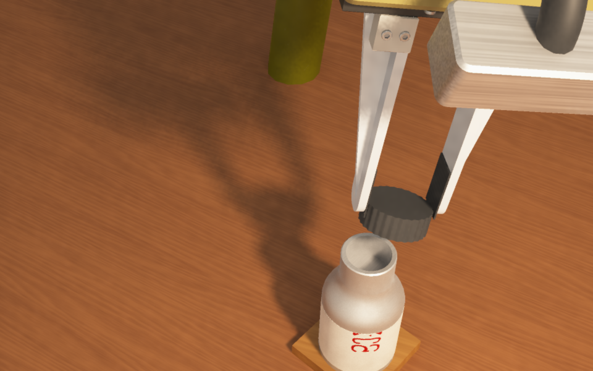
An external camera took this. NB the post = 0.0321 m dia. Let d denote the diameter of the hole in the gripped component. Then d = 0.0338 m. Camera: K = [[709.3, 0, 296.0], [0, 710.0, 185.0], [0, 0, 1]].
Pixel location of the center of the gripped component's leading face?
[392, 224]
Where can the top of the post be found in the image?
[369, 253]
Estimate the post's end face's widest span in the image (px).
54 px
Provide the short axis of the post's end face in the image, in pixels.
41 px
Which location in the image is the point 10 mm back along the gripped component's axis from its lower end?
[396, 208]
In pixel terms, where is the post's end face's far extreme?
[372, 233]
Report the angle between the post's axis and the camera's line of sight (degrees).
40.9°
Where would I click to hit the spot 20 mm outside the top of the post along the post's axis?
[372, 229]
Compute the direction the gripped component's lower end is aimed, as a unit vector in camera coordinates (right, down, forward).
[-0.19, 0.88, 0.43]
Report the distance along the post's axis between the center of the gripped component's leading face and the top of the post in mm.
22.1 mm
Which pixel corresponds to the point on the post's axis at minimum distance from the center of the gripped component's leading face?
[372, 226]
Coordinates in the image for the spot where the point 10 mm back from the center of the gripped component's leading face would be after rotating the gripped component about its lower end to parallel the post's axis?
[394, 211]
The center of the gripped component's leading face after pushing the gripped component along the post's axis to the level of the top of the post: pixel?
[388, 250]
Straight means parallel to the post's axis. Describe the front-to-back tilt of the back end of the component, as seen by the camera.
Leaning away from the camera
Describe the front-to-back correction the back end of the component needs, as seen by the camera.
Leaning toward the camera
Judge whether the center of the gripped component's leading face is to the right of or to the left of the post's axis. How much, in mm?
right, 10.4 mm
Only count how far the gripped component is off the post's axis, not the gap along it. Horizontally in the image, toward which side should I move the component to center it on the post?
The left.
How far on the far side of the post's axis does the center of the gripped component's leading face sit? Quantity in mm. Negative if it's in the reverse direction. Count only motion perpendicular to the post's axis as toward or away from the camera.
4.2
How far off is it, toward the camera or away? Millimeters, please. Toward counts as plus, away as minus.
-4.2 mm
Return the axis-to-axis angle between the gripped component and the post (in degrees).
20.7°
